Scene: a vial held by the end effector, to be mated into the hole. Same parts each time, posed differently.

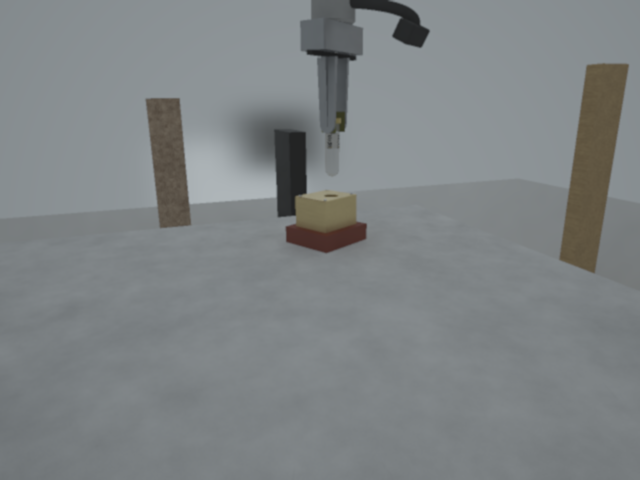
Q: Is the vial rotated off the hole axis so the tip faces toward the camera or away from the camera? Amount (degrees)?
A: 1° toward
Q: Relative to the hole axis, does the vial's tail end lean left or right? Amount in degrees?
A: 0°
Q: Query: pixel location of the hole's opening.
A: (331, 195)

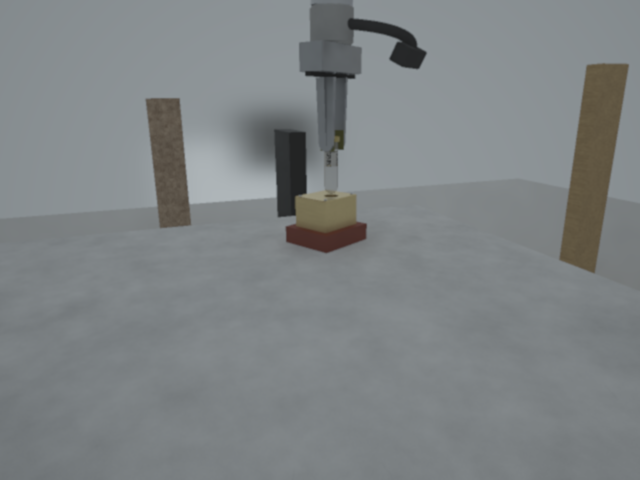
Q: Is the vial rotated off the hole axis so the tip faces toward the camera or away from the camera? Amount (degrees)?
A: 0°
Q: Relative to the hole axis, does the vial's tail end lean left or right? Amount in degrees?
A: 0°
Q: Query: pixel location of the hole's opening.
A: (331, 195)

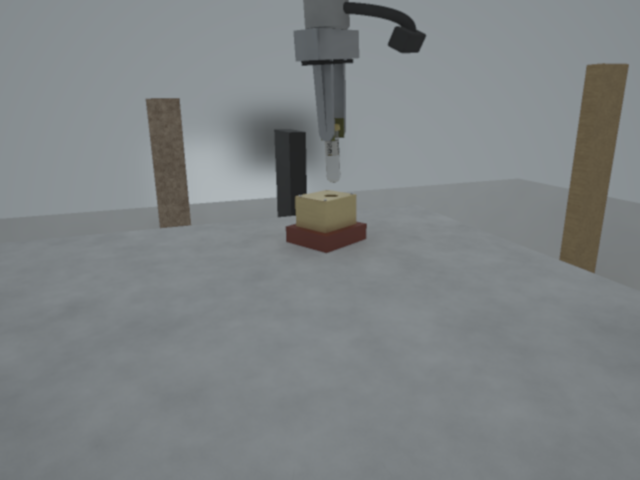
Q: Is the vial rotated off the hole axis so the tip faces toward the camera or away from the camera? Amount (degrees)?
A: 4° away
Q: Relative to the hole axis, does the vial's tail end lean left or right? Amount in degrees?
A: 3° left
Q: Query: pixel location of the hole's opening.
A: (331, 195)

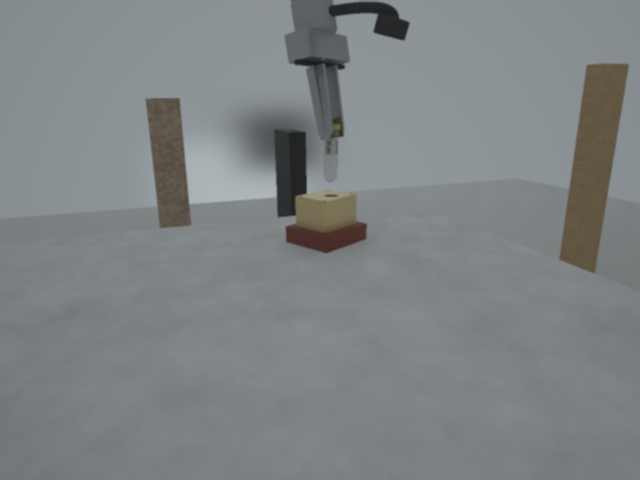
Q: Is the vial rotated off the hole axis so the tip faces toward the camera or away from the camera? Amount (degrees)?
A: 3° toward
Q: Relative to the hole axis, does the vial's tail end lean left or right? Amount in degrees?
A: 2° right
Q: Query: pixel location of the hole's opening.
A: (331, 195)

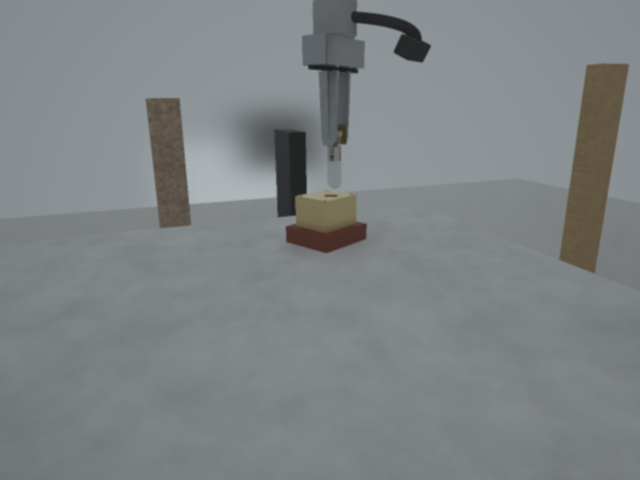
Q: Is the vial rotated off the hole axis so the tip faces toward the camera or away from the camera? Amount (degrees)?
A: 1° toward
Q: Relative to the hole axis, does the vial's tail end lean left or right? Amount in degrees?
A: 1° left
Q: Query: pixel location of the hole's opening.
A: (331, 195)

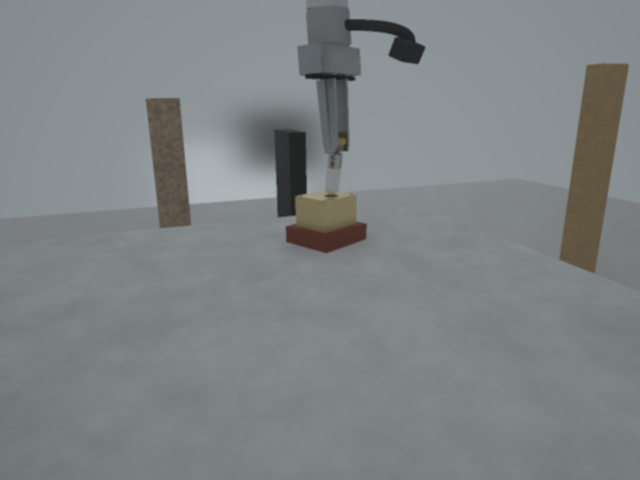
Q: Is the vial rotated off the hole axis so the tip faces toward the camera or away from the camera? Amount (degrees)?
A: 3° away
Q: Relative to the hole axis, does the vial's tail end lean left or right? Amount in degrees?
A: 6° right
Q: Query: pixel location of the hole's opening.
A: (331, 195)

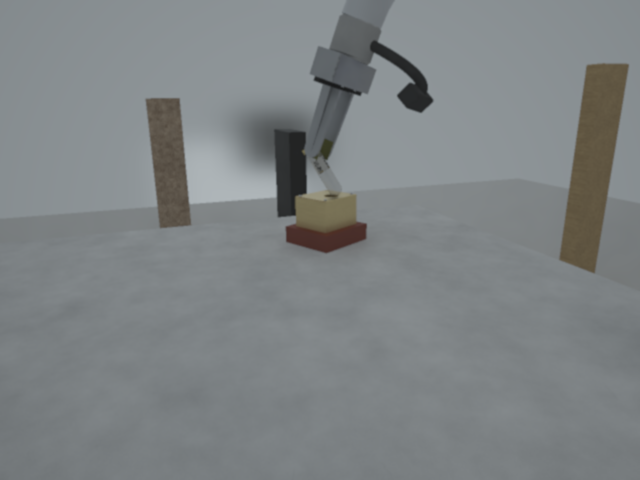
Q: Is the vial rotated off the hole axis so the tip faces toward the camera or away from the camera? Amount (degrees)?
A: 5° toward
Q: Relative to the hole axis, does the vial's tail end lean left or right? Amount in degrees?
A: 31° left
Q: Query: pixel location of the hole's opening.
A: (331, 195)

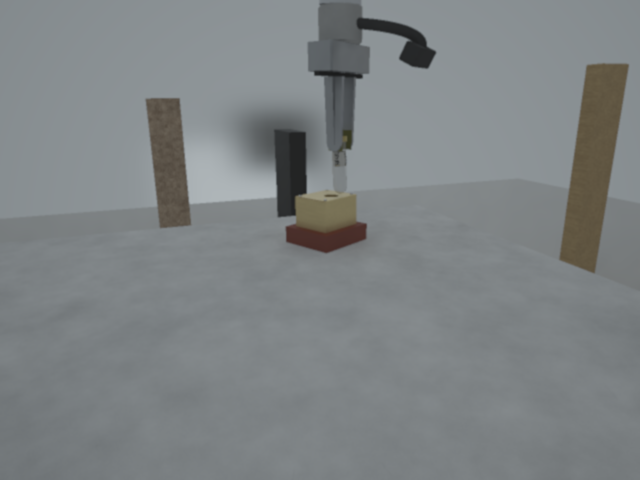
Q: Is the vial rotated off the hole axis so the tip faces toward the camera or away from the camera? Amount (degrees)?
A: 0°
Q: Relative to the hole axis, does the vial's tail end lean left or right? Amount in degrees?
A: 2° left
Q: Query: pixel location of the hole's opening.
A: (331, 195)
